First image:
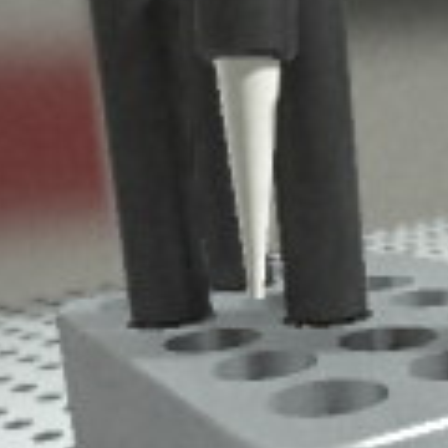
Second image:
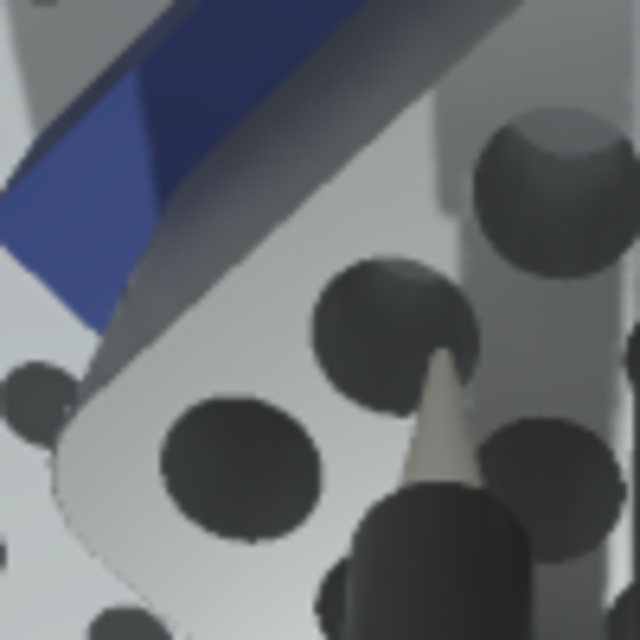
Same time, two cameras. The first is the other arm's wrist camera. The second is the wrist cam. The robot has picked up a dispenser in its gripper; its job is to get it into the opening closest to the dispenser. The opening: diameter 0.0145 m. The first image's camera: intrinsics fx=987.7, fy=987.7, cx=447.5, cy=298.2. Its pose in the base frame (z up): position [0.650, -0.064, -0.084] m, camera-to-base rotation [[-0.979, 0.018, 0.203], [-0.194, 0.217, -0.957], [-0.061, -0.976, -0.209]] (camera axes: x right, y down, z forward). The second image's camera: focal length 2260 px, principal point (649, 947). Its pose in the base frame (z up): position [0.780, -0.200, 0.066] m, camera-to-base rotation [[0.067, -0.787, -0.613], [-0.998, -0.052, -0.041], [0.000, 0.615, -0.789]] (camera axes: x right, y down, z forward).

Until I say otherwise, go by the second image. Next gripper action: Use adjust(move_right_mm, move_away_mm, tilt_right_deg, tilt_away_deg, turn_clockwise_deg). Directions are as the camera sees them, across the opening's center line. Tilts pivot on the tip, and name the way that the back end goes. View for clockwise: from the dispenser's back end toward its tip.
adjust(-4.2, 2.8, -4, -2, 0)
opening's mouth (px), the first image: (263, 364)
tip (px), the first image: (256, 298)
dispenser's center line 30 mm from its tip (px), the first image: (248, 73)
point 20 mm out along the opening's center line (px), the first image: (248, 215)
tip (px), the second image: (442, 358)
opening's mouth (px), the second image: (395, 338)
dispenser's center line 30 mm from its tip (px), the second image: (441, 542)
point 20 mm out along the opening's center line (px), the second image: (372, 439)
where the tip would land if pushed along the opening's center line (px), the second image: (449, 319)
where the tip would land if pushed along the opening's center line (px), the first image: (262, 355)
